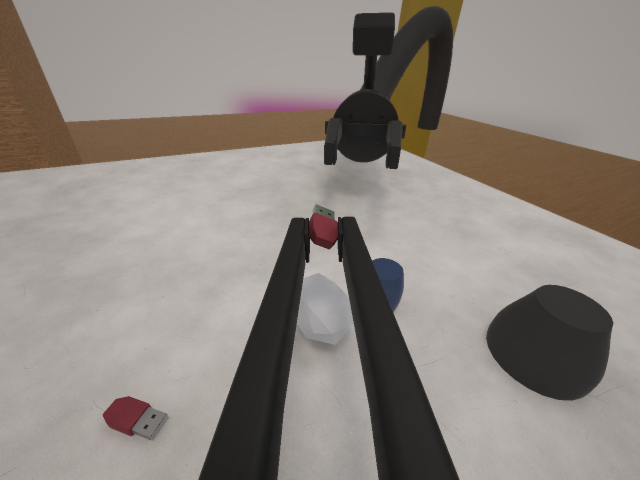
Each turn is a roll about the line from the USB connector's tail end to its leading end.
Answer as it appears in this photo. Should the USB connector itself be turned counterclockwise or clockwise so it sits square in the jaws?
counterclockwise
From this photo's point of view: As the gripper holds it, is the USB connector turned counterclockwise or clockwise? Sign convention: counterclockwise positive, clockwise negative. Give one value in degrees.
-26
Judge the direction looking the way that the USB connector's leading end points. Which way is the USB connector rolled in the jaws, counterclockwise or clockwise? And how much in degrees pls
26° clockwise
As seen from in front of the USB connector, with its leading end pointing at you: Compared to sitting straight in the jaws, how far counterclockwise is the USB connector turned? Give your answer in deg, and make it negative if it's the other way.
26
